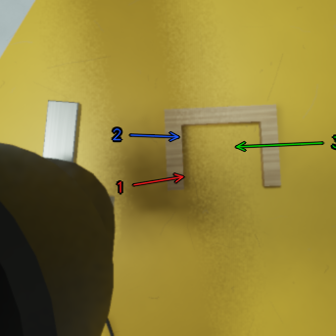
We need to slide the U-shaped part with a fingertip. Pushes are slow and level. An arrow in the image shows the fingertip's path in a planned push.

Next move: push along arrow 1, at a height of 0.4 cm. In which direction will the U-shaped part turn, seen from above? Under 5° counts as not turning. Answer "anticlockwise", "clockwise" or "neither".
anticlockwise
